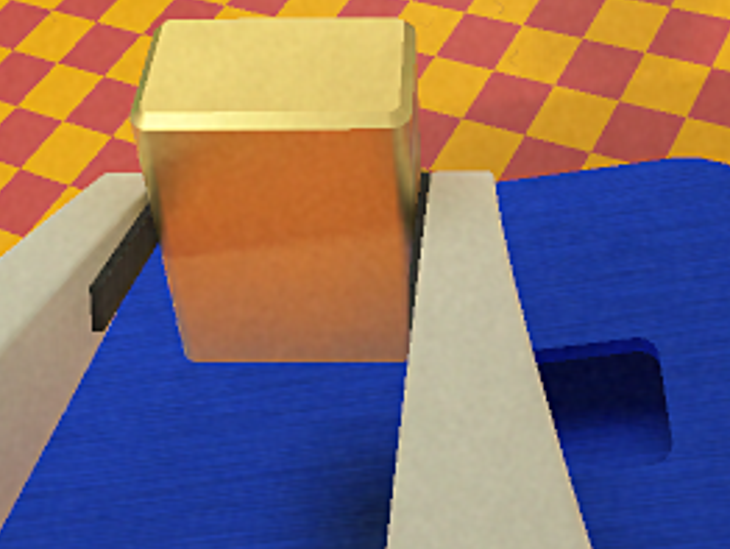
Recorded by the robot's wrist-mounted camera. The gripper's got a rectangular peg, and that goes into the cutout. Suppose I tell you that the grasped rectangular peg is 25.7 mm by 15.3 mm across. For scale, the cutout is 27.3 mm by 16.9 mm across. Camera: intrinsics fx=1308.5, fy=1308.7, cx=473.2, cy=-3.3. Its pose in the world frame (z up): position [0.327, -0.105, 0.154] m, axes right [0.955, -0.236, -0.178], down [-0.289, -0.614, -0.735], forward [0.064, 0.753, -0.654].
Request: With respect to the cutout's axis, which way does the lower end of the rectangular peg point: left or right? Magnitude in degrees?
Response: left, 10.4°

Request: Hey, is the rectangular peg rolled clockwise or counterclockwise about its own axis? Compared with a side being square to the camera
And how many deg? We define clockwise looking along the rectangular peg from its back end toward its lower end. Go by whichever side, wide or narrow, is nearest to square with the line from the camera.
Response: clockwise, 11.4°

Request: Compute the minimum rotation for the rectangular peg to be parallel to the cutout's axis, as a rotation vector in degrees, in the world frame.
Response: [0, -10, 0]

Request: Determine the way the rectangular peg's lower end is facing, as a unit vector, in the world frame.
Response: [-0.18, -0.01, -0.98]

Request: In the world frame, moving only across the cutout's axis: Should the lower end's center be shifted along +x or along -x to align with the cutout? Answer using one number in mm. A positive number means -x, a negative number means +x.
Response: -22.8

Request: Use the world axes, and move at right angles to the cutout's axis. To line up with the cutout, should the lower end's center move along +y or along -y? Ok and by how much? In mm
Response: -y, 8.1 mm

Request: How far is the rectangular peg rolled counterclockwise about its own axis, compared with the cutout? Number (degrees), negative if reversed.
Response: -1.1

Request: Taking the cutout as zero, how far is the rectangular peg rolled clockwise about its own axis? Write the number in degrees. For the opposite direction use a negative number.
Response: 1.1

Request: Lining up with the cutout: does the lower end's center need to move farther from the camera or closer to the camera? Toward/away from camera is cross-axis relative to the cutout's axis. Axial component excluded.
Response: closer

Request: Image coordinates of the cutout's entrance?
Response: [550, 410]

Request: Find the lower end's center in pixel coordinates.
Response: [309, 310]

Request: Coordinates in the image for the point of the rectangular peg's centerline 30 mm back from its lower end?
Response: [283, 115]

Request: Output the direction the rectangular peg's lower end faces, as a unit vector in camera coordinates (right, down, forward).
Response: [0.00, 0.78, 0.63]

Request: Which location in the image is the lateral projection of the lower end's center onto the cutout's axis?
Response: [523, 305]

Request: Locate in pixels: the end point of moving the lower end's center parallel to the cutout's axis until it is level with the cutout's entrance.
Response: [354, 411]
